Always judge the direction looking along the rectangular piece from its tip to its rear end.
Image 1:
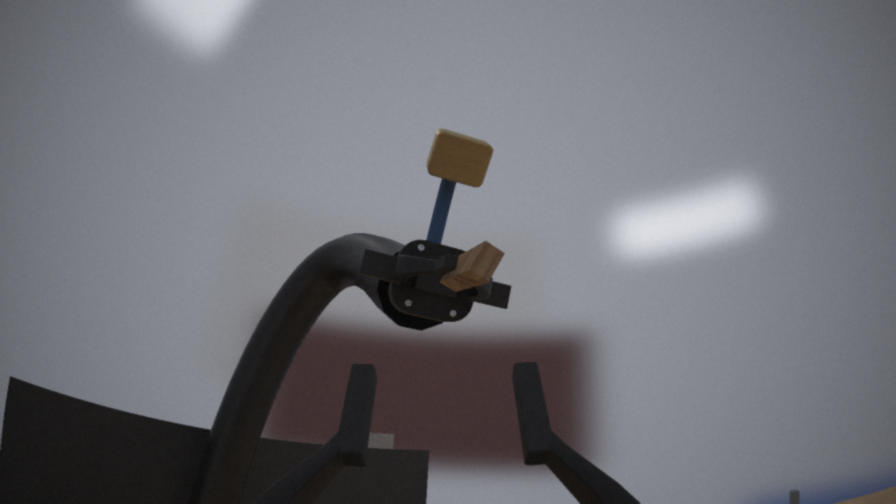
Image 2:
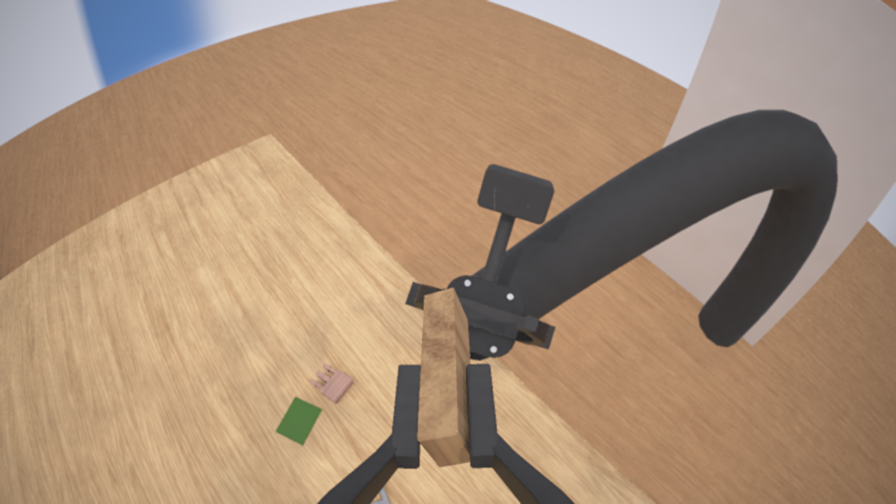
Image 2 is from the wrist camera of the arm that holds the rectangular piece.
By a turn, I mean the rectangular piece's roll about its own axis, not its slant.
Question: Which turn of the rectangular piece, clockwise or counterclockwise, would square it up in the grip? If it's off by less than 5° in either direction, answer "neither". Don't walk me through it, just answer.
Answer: counterclockwise
